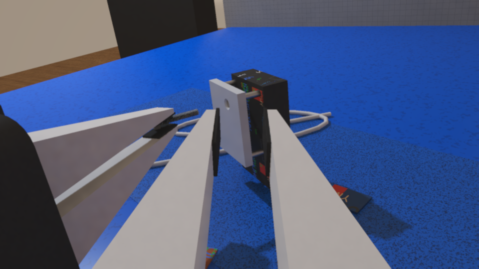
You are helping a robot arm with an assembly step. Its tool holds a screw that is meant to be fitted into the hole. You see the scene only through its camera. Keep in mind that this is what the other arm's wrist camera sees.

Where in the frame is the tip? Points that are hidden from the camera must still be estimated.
(197, 111)
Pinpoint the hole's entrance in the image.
(226, 104)
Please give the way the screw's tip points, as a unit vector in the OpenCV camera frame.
[0.88, -0.27, 0.39]
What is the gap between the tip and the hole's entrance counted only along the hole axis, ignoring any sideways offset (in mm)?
24
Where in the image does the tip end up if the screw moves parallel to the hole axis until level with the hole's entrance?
(226, 104)
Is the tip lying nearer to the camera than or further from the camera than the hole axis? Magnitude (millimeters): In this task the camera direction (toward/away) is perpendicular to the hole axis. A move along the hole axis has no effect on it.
1 mm further
